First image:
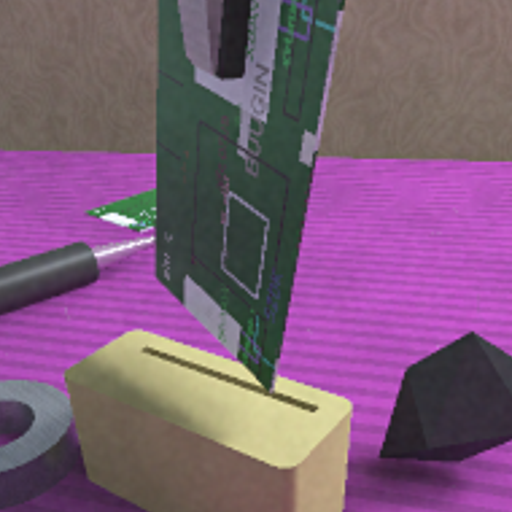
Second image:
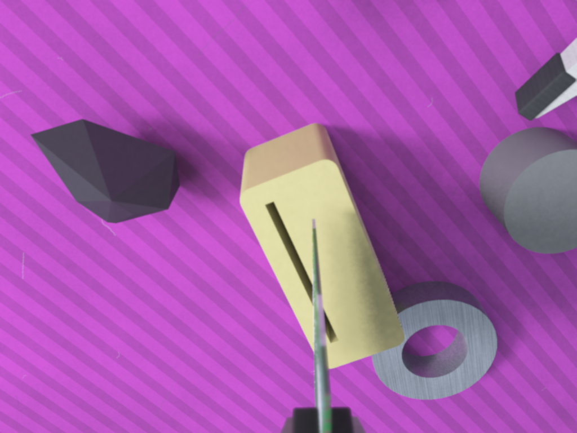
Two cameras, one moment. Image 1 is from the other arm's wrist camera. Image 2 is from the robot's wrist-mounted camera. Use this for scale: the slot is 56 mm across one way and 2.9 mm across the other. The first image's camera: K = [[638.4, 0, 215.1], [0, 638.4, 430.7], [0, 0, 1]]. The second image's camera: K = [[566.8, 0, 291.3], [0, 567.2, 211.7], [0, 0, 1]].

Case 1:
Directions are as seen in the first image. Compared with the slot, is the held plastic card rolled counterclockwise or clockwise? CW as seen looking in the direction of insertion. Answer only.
Clockwise

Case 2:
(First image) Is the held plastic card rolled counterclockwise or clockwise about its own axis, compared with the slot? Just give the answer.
Clockwise

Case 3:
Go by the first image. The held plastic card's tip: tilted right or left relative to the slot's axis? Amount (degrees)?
Left, 7°

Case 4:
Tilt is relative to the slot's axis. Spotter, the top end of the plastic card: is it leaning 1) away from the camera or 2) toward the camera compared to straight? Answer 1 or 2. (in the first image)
2

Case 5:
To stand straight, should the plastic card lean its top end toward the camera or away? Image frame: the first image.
away
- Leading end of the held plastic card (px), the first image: (208, 329)
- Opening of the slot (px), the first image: (222, 376)
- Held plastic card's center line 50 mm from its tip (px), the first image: (226, 114)
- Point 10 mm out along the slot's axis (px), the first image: (220, 343)
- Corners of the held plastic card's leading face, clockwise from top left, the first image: (157, 279), (160, 278), (270, 389), (266, 390)
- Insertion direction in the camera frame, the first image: [0.06, 0.79, 0.60]
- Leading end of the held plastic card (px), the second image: (314, 306)
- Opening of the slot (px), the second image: (304, 276)
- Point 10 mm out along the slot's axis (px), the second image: (305, 294)
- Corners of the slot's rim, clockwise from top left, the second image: (264, 204), (273, 201), (338, 340), (330, 343)
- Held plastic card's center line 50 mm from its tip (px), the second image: (320, 407)
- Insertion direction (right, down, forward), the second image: [-0.04, -0.43, 0.90]
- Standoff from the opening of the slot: 14 mm
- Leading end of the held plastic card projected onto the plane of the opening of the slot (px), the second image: (311, 280)
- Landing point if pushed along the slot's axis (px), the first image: (211, 377)

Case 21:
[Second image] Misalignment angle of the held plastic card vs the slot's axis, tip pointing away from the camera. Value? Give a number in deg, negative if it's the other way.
10

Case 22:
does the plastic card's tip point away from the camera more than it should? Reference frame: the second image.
yes

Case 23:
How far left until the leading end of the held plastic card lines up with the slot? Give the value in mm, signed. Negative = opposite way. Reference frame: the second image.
2

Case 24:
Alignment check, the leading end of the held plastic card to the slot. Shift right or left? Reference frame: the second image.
Left
